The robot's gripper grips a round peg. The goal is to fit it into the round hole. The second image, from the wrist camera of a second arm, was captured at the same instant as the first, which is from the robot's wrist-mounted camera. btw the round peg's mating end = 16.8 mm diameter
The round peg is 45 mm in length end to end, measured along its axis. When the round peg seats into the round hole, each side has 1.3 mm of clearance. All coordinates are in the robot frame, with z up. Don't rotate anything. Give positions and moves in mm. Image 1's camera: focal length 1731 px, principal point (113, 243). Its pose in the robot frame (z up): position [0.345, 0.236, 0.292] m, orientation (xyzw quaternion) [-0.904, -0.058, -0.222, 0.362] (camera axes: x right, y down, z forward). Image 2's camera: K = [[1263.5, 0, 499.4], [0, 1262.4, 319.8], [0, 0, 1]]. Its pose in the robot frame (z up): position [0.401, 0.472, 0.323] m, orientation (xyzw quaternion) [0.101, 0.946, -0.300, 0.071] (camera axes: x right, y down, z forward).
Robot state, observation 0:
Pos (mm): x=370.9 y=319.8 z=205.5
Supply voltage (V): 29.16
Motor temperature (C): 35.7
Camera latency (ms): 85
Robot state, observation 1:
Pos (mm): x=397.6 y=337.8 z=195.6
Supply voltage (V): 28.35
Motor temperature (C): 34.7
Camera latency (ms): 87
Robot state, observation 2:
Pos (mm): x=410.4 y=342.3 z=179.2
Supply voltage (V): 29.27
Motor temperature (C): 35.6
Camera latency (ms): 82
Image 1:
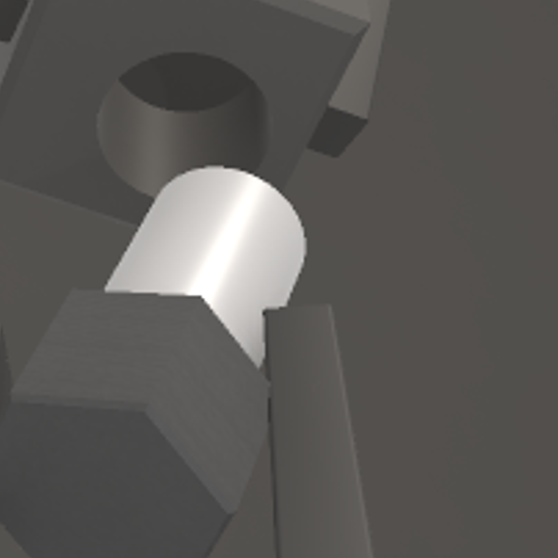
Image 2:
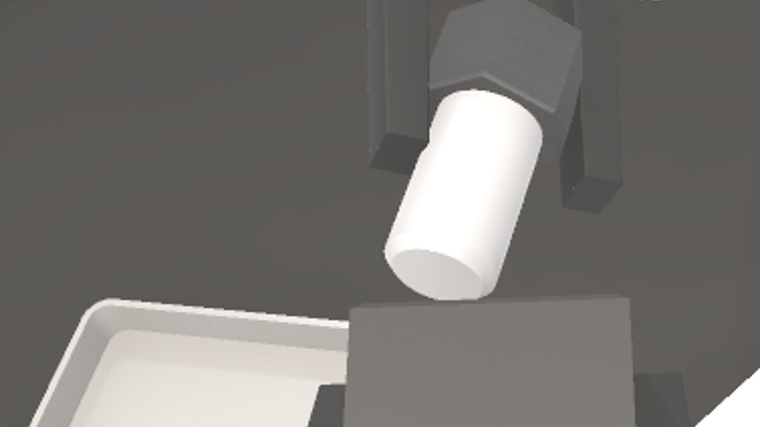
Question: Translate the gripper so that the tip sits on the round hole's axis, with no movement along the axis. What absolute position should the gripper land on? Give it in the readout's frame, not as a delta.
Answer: x=404.3 y=343.6 z=180.4
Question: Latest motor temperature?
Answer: 35.6 C
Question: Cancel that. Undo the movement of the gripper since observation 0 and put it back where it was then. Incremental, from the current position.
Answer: x=-39.5 y=-22.5 z=26.3
